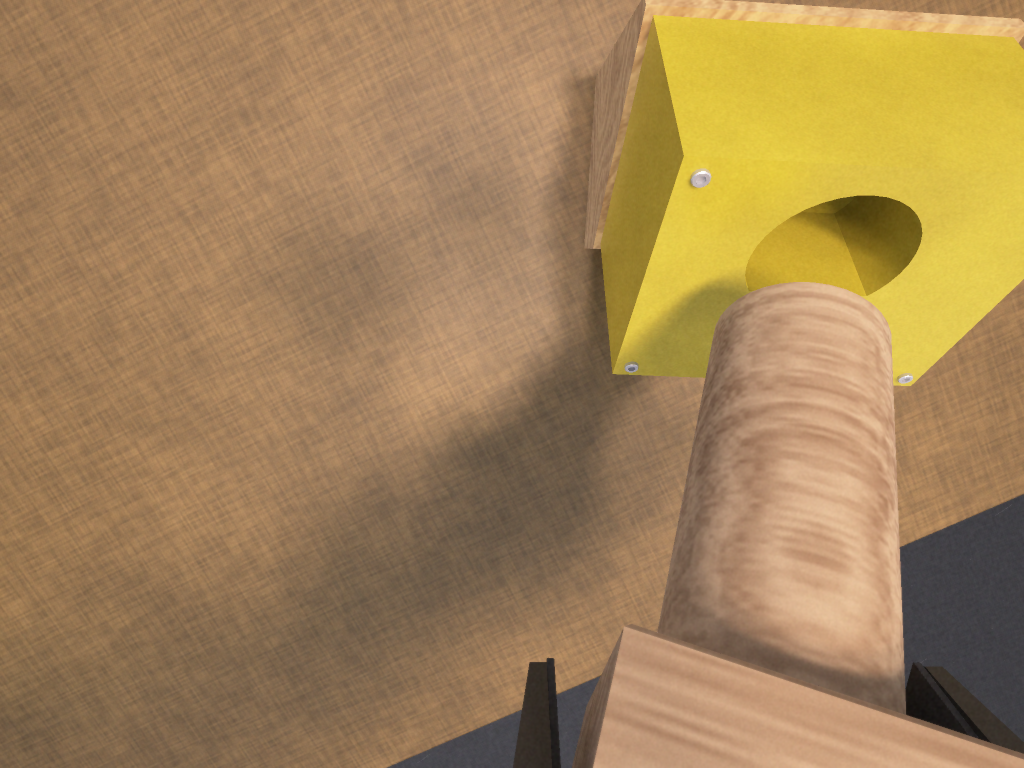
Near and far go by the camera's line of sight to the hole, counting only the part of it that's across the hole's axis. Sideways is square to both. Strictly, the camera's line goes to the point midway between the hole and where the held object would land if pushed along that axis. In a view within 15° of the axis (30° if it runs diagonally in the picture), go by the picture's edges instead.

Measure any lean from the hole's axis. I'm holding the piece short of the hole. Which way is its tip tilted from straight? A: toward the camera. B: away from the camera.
B
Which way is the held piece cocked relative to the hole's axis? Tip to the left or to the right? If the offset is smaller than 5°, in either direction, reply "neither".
right
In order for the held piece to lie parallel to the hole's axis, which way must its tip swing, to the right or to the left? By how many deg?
left, 13°
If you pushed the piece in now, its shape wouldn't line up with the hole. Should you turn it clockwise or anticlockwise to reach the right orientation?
Turn it clockwise.
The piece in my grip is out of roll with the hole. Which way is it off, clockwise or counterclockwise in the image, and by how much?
Counterclockwise, by 4°.
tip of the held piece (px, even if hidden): (797,340)
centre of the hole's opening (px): (829,260)
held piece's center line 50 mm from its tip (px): (783,515)
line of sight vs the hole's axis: 51°
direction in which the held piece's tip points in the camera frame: [0.32, -0.75, 0.57]
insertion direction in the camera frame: [0.01, -0.83, 0.55]
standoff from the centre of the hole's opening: 27.5 mm
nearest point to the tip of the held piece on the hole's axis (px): (859,340)
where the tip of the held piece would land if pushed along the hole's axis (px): (773,260)
